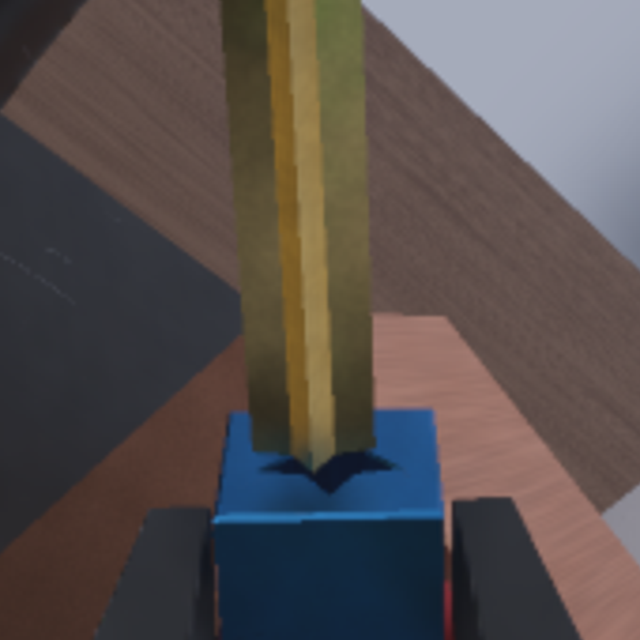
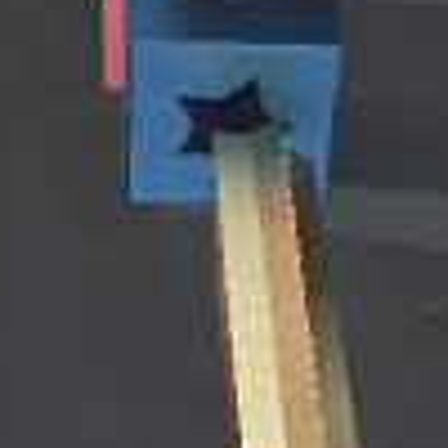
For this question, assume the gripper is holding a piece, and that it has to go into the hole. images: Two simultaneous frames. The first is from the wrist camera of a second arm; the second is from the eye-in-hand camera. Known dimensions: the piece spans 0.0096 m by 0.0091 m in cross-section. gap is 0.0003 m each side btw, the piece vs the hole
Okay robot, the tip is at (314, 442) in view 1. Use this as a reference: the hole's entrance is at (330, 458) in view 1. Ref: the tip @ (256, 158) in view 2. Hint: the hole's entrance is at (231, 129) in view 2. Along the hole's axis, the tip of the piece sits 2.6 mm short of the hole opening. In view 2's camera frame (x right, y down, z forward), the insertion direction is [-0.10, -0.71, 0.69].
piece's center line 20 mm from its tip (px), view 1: (302, 200)
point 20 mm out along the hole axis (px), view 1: (322, 221)
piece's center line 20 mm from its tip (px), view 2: (275, 319)
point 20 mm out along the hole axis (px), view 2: (244, 284)
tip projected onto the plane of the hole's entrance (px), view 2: (254, 139)
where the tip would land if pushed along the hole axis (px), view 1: (315, 471)
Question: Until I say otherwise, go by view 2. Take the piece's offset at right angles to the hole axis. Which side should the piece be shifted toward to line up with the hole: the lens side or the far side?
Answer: the lens side
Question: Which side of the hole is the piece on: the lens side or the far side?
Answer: the far side
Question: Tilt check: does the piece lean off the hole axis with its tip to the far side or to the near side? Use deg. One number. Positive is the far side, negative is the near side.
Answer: -1
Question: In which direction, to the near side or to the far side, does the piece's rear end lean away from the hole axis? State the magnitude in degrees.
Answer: 1 degree to the far side
